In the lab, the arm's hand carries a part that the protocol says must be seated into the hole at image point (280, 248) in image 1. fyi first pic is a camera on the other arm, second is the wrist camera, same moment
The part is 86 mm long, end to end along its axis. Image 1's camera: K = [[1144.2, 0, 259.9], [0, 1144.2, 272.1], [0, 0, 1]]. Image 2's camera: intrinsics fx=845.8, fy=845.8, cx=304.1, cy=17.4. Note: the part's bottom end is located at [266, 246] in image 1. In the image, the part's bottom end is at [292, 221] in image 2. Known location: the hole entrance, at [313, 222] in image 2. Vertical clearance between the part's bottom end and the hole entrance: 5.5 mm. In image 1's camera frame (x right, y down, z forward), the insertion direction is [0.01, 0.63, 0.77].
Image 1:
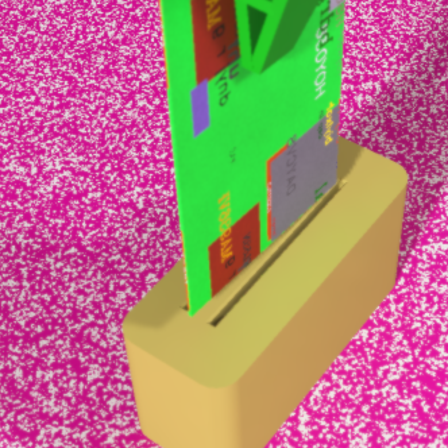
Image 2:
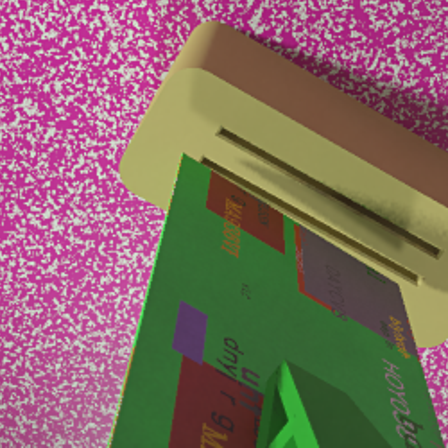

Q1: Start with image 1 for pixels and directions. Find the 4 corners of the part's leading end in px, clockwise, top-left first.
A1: [192, 311], [329, 185], [332, 187], [195, 313]
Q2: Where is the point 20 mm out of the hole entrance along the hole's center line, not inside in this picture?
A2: [280, 190]
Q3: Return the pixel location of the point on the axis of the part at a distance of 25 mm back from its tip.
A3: [265, 168]
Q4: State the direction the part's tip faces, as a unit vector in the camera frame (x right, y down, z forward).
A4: [0.01, 0.66, 0.75]
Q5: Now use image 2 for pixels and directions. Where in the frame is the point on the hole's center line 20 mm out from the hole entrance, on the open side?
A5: [314, 271]
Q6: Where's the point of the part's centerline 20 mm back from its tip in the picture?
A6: [295, 271]
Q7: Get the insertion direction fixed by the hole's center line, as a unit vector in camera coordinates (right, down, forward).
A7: [0.00, -0.23, 0.97]
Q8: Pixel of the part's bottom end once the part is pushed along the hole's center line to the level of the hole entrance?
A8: [292, 209]
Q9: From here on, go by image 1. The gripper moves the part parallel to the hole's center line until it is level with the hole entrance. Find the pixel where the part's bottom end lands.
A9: [266, 261]
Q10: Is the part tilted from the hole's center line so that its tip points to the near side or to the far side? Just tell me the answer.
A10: Near side
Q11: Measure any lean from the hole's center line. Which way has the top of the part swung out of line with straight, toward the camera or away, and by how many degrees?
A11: Away from the camera, 2°
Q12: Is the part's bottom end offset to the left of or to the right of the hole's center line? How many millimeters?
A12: 3.4 mm left
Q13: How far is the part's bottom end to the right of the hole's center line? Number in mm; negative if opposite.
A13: -3.4
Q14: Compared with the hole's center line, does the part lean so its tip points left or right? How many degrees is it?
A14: 0°
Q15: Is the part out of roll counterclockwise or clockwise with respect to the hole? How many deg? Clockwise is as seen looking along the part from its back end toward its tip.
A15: 3° clockwise
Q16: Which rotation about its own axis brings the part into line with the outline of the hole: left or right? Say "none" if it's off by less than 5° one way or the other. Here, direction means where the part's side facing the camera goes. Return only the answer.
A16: none
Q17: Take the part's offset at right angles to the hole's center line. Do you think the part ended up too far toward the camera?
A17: Yes
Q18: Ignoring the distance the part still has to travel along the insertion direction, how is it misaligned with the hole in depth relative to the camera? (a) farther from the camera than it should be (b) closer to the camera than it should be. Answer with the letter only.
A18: b
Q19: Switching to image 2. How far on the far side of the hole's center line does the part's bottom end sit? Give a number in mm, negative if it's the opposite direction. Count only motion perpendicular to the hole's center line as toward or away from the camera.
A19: -3.1
